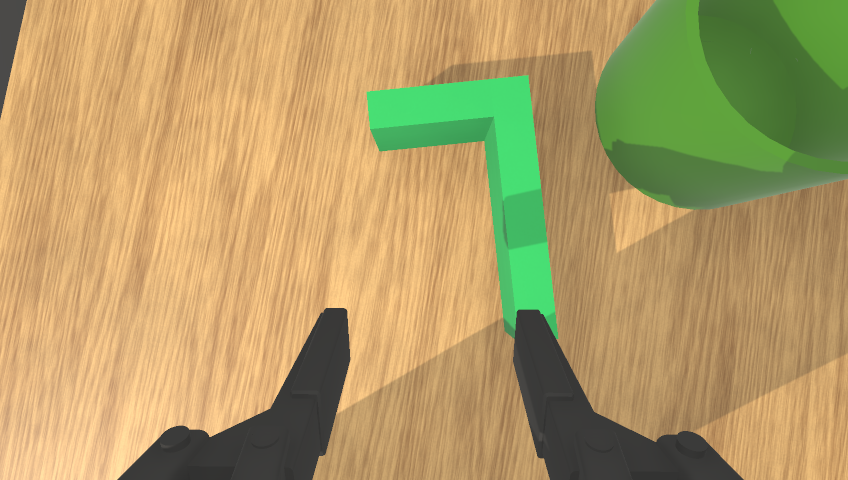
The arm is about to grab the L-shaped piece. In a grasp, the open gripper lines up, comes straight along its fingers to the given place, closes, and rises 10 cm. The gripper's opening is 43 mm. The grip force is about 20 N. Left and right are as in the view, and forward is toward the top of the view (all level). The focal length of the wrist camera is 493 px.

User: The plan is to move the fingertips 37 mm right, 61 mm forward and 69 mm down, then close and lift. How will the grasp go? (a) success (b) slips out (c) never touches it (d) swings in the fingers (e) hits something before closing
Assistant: a
